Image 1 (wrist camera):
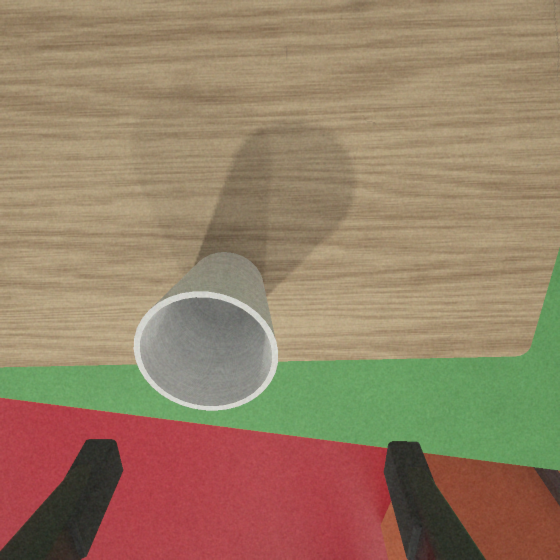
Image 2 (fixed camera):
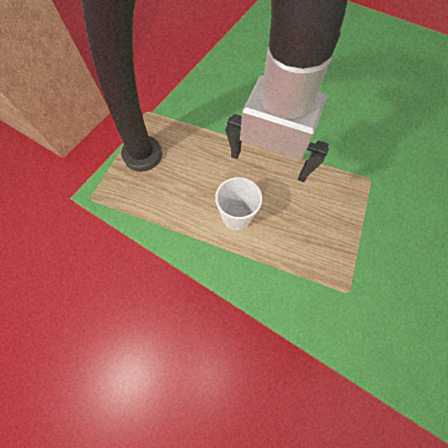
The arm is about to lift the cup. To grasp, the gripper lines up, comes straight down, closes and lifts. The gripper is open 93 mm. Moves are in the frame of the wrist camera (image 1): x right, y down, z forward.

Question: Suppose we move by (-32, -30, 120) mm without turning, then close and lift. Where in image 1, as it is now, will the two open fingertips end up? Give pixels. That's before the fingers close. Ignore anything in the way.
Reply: (146, 327) and (287, 328)

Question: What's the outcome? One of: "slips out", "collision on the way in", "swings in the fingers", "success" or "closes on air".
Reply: success

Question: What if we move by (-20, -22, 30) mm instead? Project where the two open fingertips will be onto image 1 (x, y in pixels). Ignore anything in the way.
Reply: (101, 373) and (319, 374)

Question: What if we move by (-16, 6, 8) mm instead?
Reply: (86, 461) and (337, 462)

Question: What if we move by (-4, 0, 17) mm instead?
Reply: (127, 435) and (362, 437)

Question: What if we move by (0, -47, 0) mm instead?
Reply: (120, 321) and (385, 323)
